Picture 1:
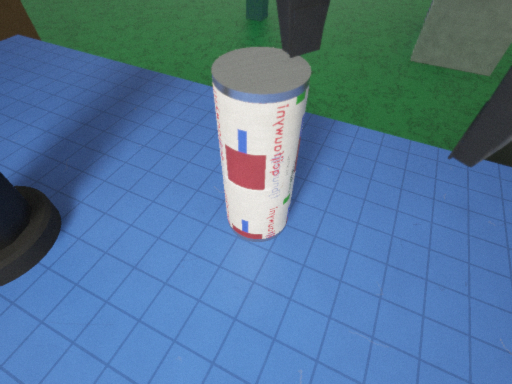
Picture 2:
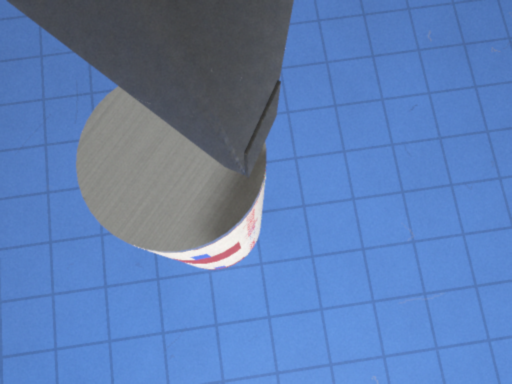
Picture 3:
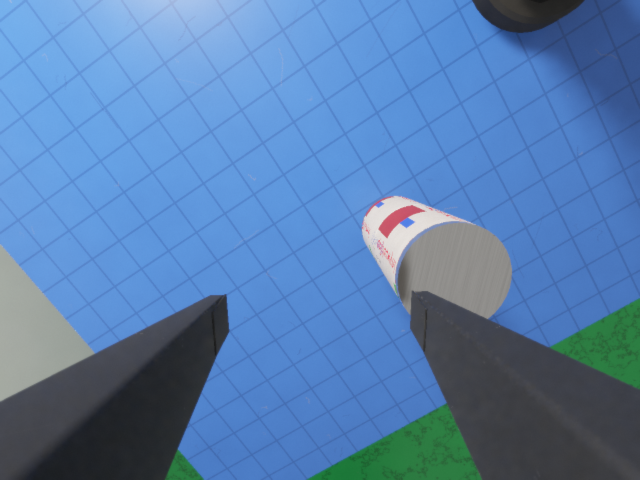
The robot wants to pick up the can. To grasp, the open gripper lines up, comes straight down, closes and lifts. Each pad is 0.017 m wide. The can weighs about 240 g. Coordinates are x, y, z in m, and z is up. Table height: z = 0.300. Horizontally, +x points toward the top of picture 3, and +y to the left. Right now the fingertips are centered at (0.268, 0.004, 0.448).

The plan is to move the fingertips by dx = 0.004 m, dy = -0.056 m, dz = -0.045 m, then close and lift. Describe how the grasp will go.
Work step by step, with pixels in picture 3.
Open fingertips: (349, 270) and (490, 268)
Their height above the table: 0.103 m
Way in: clear.
The fingers overlap it by 0.031 m from their tips.
Width at the pads: 0.053 m
Once gripped, the pads press on it head-on.
Weight: about 240 g
Center of mass: (414, 245), 0.005 m horizontally from the middle of where it's gripped
The pads can hold that.
Answer: It's held firmly, and lifts cleanly.
